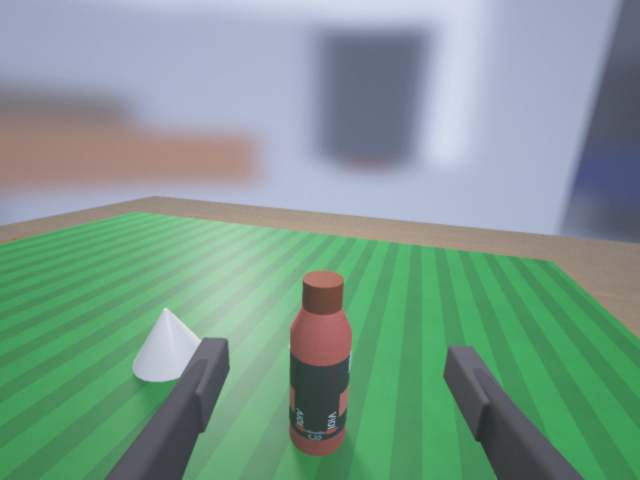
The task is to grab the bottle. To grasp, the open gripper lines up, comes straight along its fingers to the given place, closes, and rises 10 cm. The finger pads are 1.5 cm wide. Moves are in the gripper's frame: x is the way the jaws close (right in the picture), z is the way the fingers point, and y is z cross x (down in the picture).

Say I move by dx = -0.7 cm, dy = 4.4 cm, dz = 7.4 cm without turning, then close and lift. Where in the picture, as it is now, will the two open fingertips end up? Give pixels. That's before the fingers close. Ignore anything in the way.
(251, 339) and (386, 344)

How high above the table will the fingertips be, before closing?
8.4 cm

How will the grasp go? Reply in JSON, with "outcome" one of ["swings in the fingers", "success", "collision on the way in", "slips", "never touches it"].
{"outcome": "success"}
